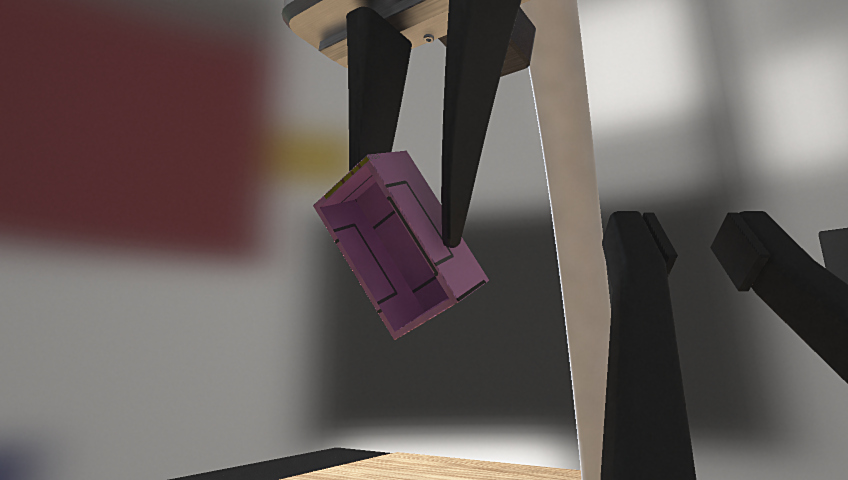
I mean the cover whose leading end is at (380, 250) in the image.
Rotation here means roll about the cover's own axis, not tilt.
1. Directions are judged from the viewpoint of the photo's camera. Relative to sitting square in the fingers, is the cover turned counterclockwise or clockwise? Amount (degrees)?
24.5° counterclockwise

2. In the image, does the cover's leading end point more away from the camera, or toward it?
Toward

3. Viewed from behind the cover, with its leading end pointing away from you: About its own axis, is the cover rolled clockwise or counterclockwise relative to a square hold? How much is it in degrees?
24.5° clockwise

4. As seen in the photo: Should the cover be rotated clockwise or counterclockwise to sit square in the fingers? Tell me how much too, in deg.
24.5° clockwise
